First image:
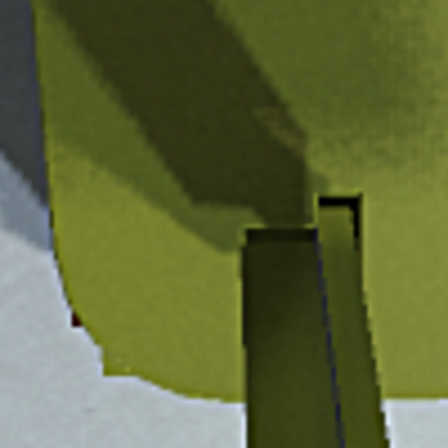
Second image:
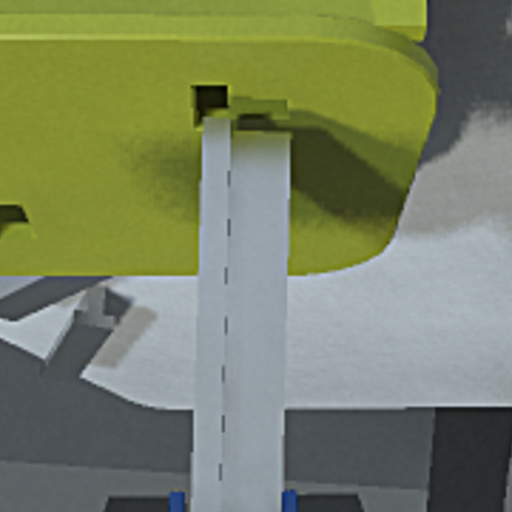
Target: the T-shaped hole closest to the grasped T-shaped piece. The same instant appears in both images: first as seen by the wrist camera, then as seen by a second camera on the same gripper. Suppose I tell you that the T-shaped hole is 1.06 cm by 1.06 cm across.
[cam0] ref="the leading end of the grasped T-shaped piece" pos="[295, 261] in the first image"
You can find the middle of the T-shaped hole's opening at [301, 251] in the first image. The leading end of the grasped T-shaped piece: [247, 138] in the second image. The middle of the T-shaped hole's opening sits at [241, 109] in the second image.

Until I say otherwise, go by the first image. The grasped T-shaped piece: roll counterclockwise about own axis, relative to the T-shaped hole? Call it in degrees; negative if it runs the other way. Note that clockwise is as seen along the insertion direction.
0.0
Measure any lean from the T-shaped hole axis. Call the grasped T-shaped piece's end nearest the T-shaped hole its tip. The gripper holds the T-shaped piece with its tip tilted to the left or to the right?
The tip is tilted to the left.
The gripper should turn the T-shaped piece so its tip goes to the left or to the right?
So the tip goes to the right.
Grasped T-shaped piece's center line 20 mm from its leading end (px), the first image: [304, 354]
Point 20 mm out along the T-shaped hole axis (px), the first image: [304, 341]
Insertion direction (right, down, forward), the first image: [-0.03, -0.52, 0.85]
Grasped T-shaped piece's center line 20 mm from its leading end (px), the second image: [242, 305]
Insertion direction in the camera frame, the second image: [0.00, -1.00, 0.10]
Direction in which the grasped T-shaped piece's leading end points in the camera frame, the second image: [0.03, -0.99, 0.10]
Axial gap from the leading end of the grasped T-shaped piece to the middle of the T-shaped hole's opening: 3.3 mm
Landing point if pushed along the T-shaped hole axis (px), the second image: [247, 111]
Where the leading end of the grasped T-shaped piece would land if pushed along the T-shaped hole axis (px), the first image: [295, 247]
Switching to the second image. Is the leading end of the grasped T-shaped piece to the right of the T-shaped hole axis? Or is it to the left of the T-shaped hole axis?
Right
